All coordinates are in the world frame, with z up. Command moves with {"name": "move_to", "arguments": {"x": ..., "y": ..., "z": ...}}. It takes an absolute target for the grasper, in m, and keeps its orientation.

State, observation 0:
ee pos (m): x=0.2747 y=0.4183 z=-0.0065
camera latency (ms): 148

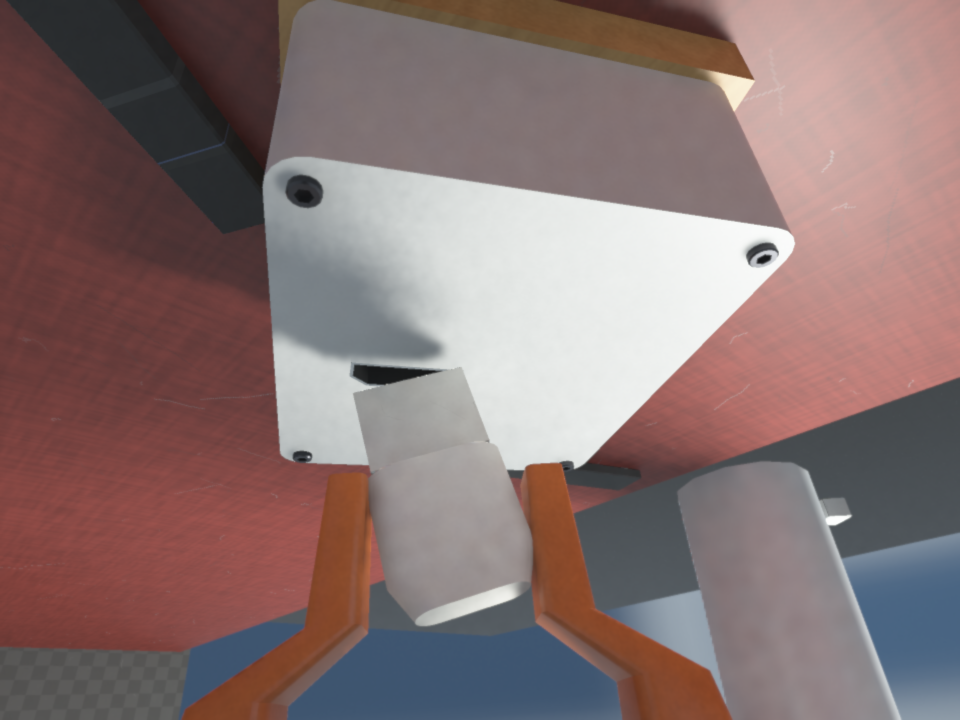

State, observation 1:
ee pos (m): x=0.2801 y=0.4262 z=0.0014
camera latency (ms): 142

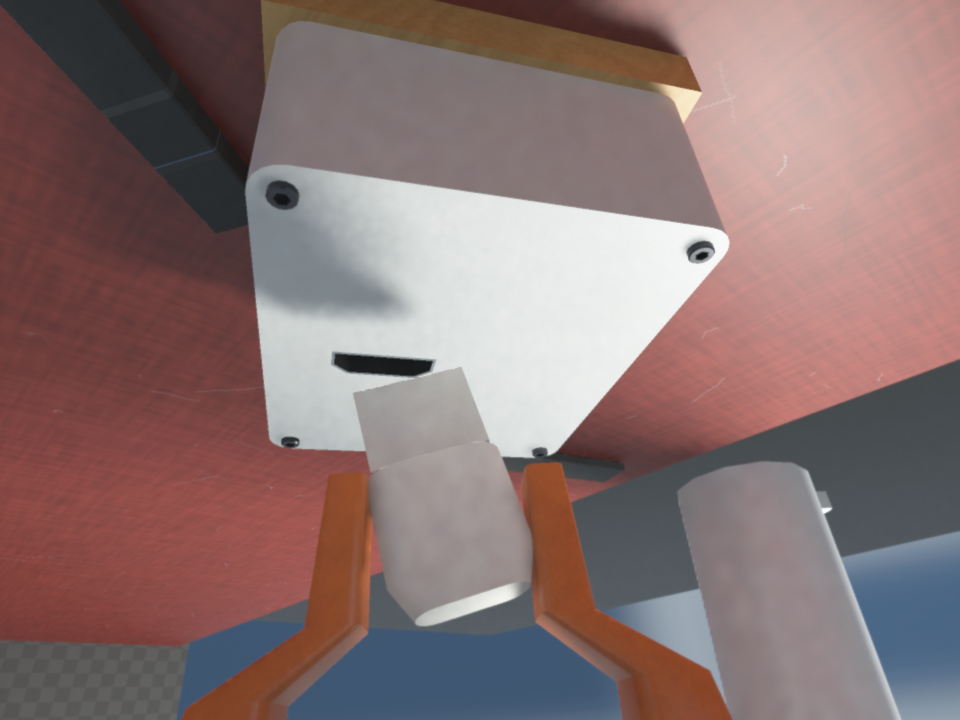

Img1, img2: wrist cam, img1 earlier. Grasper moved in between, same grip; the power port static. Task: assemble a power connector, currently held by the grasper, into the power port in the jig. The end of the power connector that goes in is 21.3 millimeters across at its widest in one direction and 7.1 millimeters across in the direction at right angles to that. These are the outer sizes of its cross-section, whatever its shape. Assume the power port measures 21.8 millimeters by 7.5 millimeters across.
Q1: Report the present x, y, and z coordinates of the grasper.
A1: x=0.2801 y=0.4262 z=0.0014

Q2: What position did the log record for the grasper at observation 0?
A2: x=0.2747 y=0.4183 z=-0.0065
